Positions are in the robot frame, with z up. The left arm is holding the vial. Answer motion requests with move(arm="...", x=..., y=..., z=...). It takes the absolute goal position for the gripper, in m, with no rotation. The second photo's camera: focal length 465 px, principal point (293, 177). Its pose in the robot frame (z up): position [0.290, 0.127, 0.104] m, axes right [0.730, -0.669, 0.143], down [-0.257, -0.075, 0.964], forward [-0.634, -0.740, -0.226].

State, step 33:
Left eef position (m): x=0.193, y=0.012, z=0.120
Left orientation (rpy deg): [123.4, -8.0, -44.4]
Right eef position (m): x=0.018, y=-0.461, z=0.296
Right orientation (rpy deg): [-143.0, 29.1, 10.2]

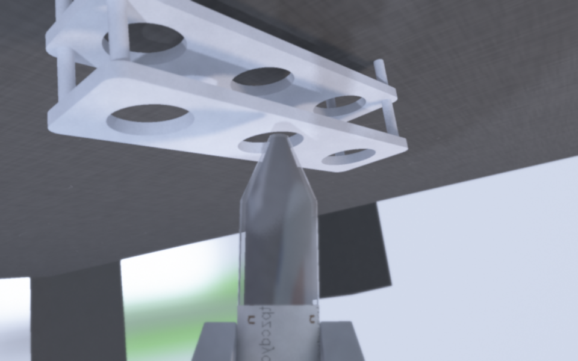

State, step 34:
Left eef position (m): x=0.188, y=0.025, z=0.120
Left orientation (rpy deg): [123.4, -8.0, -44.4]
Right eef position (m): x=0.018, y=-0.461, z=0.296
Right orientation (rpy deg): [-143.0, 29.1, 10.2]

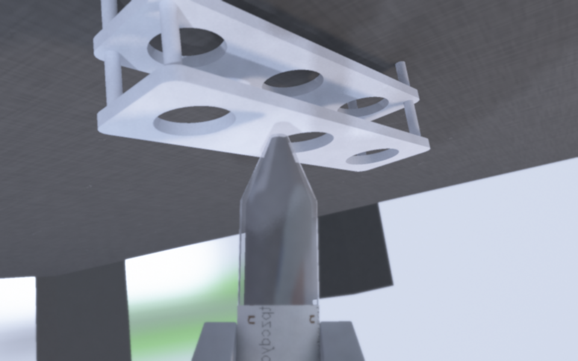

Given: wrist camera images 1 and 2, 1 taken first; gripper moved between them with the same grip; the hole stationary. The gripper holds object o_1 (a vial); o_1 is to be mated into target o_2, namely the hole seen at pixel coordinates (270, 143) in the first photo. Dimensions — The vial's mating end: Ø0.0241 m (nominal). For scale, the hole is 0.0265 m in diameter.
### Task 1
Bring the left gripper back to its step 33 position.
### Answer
move(arm="left", x=0.193, y=0.012, z=0.120)
